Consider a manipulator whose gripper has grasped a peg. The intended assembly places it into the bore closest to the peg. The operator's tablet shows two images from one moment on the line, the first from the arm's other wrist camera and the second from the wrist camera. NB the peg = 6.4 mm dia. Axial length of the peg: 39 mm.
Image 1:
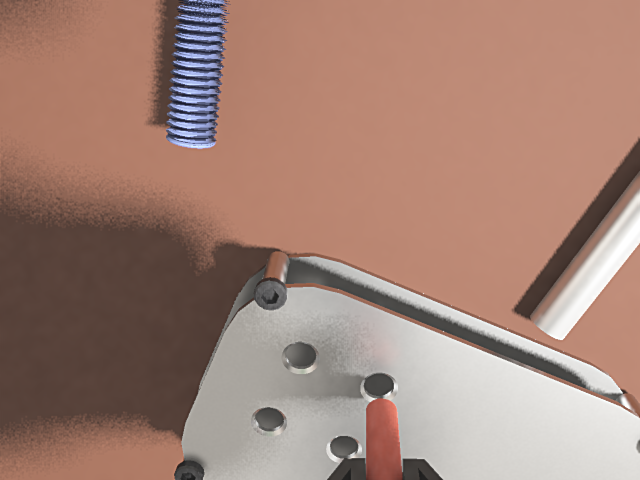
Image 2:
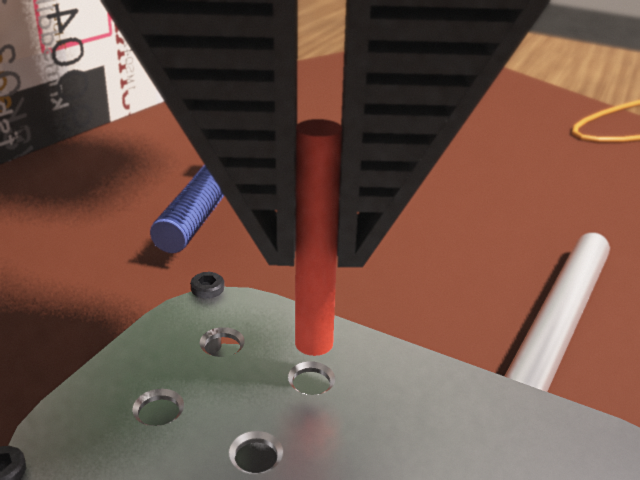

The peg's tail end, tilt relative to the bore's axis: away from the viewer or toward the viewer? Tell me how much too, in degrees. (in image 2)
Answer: Away, 0.9°
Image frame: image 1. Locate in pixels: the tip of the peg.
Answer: x=381, y=411
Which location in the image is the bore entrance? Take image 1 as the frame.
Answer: x=379, y=388
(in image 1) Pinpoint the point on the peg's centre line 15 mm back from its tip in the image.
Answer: x=383, y=463
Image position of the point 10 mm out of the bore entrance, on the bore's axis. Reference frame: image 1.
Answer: x=382, y=418
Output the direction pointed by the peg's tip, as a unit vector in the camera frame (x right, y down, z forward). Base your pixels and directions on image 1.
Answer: [0.07, -0.36, 0.93]
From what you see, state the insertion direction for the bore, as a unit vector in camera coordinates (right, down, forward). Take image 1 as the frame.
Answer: [0.03, -0.38, 0.93]
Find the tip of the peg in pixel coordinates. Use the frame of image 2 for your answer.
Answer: x=314, y=343
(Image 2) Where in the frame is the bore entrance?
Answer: x=311, y=377
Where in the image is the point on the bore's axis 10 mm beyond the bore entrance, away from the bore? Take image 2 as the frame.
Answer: x=314, y=333
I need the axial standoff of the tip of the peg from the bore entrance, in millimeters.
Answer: 7.9 mm
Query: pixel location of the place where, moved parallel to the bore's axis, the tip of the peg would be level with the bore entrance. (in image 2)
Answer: x=311, y=377
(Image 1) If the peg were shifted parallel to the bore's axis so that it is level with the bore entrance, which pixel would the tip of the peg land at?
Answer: x=379, y=388
